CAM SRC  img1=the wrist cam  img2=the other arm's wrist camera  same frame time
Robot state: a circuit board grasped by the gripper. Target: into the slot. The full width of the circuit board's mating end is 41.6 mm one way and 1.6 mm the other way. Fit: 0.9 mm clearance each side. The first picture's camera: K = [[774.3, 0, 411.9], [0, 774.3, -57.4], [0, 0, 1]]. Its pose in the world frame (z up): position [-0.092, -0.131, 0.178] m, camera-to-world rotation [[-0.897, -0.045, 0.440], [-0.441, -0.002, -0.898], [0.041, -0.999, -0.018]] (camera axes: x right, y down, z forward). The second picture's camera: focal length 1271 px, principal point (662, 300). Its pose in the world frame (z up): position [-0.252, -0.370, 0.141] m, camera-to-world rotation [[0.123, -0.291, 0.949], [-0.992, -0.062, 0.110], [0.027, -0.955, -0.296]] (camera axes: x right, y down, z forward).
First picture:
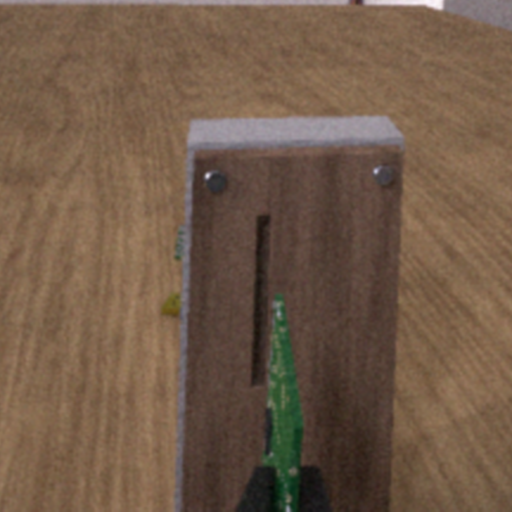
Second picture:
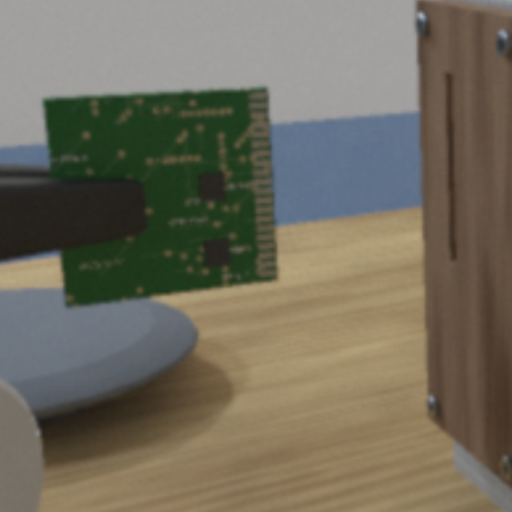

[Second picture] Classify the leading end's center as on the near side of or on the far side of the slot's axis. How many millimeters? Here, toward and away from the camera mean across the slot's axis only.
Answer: 0.0 mm
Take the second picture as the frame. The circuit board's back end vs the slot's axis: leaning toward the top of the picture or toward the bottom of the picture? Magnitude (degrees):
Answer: 0 deg
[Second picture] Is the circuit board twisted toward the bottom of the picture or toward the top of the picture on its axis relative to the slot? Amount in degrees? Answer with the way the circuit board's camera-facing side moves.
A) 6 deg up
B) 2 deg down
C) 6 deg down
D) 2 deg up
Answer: B
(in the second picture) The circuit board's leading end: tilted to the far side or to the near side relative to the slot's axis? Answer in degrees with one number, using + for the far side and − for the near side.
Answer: 0
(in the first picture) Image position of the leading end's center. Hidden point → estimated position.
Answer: (270, 396)
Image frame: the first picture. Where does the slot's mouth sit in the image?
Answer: (261, 301)
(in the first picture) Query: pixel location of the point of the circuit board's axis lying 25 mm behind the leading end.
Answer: (279, 484)
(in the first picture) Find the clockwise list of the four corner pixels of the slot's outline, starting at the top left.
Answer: (257, 216), (271, 215), (265, 386), (251, 387)
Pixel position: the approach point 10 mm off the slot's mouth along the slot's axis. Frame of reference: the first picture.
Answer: (263, 321)
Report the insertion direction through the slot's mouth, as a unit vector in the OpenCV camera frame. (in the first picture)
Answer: [-0.24, -0.03, 0.97]
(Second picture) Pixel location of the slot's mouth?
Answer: (450, 170)
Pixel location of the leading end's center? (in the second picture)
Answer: (272, 185)
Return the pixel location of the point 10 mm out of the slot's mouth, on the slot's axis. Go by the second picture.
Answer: (409, 174)
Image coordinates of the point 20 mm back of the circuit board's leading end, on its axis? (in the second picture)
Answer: (173, 194)
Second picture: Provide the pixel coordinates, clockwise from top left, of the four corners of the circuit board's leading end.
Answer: (266, 87), (268, 88), (278, 279), (276, 277)
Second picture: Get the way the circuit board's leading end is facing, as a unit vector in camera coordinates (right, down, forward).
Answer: [0.84, -0.14, 0.52]
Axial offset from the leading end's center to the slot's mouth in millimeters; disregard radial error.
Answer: 40.3 mm
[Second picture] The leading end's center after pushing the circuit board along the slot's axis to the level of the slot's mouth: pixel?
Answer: (450, 169)
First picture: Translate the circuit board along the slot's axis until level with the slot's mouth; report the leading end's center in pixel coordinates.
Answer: (261, 300)
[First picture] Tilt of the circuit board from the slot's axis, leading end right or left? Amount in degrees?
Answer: 0 deg
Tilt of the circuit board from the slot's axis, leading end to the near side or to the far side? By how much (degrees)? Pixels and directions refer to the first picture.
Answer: 0 deg
